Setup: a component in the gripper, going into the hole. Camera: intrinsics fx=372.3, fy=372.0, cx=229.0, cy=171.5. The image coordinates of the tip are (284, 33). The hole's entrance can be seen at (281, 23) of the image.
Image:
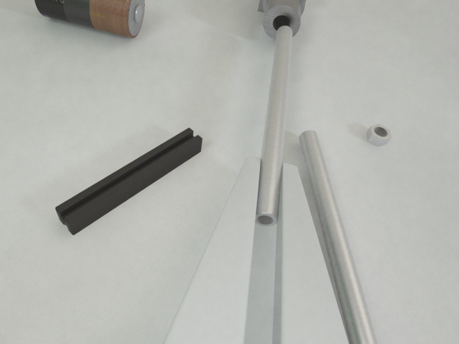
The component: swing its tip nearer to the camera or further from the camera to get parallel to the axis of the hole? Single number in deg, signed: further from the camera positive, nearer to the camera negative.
0
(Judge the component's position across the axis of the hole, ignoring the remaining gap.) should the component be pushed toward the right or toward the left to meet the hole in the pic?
toward the left
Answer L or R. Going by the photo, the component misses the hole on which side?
R
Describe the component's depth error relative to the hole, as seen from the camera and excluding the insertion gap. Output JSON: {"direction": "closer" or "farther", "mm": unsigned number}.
{"direction": "farther", "mm": 1.5}
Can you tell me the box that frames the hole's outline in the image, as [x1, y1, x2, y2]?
[272, 15, 290, 31]
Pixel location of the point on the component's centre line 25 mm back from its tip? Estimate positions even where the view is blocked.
(281, 59)
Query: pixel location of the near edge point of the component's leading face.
(285, 25)
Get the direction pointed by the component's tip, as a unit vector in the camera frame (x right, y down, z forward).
[0.15, -0.76, 0.63]
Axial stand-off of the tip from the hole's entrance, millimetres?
6.9 mm
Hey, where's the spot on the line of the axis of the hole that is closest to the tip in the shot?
(280, 30)
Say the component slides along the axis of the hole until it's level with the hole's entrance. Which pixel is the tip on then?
(285, 26)
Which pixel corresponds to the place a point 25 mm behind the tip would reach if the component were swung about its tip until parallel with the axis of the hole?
(281, 59)
